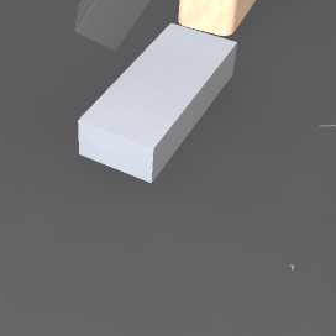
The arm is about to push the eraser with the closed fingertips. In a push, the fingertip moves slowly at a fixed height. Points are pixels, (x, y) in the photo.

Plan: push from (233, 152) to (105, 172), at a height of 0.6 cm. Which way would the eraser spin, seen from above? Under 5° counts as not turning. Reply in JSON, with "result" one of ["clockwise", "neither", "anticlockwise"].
{"result": "clockwise"}
